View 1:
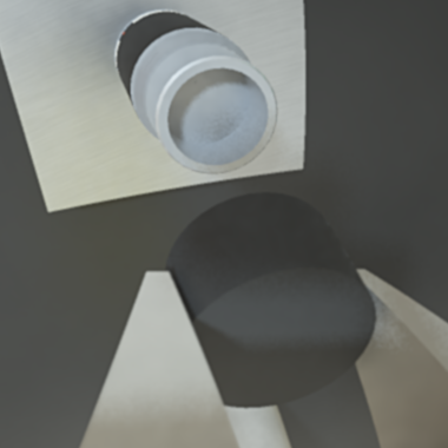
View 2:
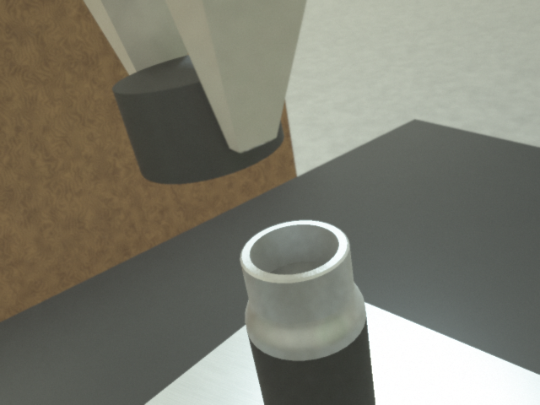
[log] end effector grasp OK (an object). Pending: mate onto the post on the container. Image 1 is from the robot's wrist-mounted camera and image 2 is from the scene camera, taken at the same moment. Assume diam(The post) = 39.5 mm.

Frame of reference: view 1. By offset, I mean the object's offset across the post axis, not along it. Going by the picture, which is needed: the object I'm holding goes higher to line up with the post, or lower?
higher
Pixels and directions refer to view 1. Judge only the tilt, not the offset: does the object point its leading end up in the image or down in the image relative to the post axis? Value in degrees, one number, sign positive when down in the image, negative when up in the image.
-1
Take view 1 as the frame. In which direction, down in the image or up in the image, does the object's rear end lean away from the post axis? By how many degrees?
Down, 1°
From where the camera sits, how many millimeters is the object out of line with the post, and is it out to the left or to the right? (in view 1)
1 mm, to the left
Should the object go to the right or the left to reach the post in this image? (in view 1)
The right
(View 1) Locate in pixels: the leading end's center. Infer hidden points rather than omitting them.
(252, 269)
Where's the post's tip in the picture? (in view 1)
(219, 118)
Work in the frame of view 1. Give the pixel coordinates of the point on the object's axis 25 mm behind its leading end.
(279, 345)
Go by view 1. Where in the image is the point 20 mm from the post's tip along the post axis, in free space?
(240, 144)
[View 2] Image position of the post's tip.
(293, 247)
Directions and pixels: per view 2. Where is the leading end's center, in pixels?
(212, 152)
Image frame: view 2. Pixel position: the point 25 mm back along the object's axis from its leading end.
(190, 72)
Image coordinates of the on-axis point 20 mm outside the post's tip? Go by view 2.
(285, 199)
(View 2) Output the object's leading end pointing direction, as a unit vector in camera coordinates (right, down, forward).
[0.22, 0.88, 0.42]
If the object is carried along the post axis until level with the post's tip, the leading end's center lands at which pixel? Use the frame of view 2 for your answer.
(240, 273)
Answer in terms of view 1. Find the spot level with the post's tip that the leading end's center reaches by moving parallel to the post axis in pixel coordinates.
(206, 181)
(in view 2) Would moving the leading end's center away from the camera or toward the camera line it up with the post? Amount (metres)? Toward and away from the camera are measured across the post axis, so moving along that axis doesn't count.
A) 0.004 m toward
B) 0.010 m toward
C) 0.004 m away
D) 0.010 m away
D
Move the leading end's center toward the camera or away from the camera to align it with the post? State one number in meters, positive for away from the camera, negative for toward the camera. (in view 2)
0.010
